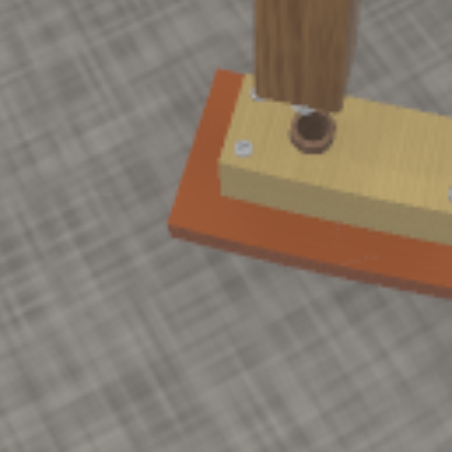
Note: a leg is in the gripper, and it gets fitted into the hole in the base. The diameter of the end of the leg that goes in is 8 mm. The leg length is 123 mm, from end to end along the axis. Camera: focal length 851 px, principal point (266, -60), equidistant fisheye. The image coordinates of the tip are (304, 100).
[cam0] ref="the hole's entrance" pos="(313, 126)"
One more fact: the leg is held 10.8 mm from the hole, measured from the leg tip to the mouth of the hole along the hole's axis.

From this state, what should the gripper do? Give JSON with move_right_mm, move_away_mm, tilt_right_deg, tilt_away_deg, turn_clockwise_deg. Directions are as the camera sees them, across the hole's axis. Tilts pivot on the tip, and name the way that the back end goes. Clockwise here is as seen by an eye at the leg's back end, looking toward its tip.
{"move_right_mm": 3.1, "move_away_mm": -1.7, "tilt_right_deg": 2, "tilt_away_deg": 0, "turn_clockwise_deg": 0}
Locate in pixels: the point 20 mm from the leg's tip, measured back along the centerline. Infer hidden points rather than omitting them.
(306, 62)
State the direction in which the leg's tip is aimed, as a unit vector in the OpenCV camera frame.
[0.02, 0.62, 0.78]
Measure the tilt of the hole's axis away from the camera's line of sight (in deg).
26 degrees
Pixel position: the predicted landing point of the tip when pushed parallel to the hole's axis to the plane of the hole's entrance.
(302, 119)
